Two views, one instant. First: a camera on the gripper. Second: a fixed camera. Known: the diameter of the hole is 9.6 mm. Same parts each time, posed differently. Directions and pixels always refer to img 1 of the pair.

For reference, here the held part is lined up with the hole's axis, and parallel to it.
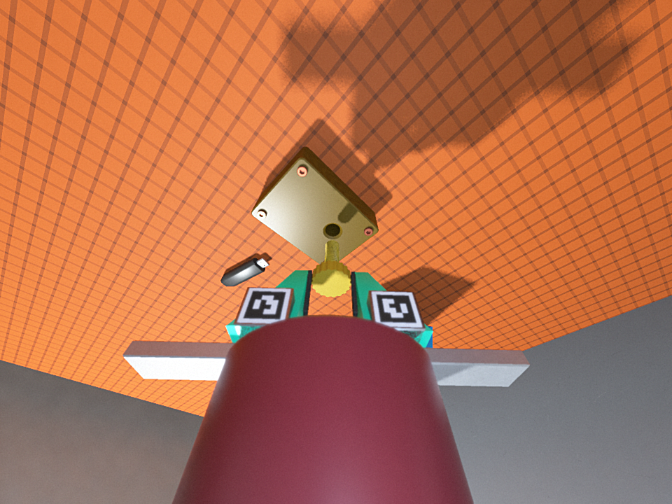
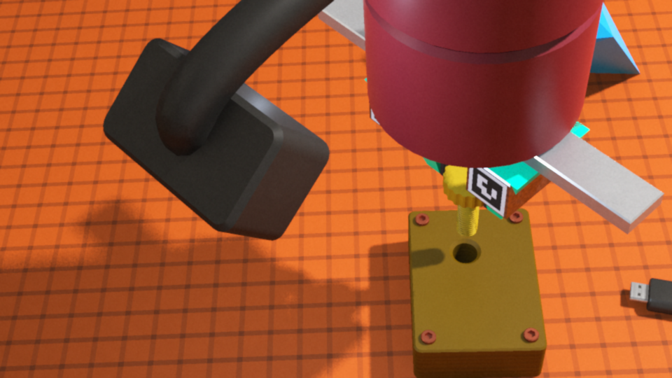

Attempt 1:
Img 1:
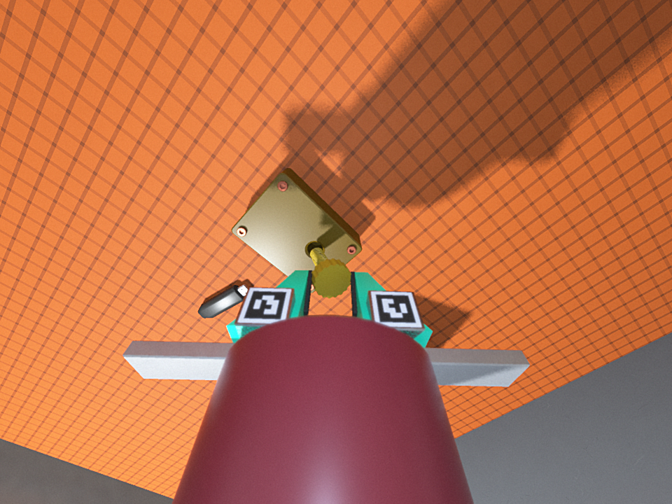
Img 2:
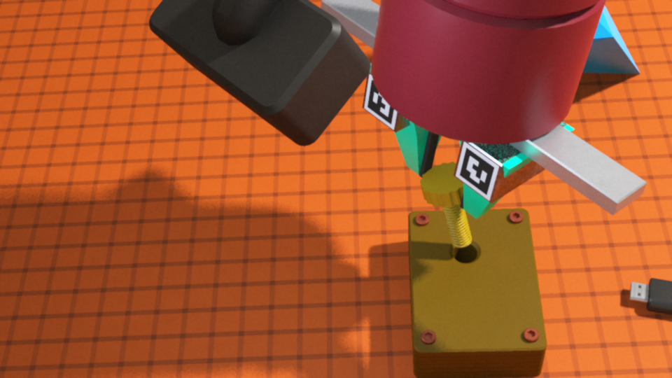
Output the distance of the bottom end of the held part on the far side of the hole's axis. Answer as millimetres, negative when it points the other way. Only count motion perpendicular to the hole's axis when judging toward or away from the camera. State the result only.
-0.8

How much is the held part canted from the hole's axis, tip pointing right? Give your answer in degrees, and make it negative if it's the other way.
-18.8

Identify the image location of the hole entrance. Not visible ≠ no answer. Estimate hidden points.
[314, 250]
